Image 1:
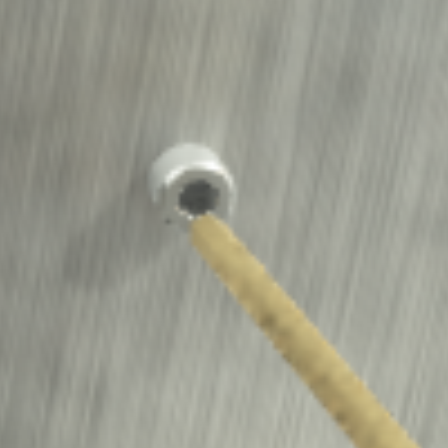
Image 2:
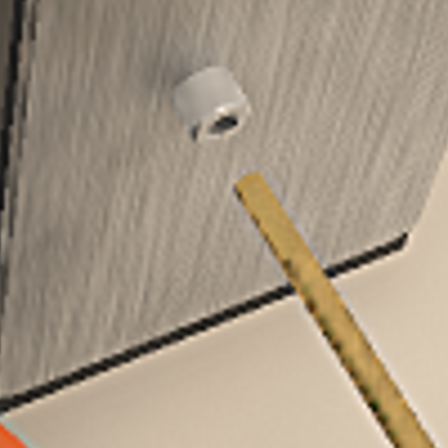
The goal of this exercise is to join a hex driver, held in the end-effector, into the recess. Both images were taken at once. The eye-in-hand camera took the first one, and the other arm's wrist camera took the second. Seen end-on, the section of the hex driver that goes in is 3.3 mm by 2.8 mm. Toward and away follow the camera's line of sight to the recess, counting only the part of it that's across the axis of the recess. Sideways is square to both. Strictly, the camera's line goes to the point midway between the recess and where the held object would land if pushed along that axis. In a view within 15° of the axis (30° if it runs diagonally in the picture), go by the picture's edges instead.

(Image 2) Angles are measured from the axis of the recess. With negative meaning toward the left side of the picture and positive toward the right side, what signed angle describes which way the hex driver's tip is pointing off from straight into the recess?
-2°
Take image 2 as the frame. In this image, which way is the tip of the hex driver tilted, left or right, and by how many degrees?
Left, 2 degrees
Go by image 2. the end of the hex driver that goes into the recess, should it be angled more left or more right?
right
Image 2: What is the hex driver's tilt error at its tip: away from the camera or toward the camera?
The tip is off by 5° away from the camera.
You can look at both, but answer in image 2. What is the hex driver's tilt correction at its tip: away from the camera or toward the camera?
The tip needs 5° toward the camera.
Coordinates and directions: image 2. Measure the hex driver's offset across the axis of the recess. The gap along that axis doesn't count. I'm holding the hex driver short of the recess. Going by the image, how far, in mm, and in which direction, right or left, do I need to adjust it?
1 mm, right
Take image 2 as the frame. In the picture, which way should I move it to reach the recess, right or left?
right
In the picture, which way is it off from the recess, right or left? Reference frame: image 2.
left
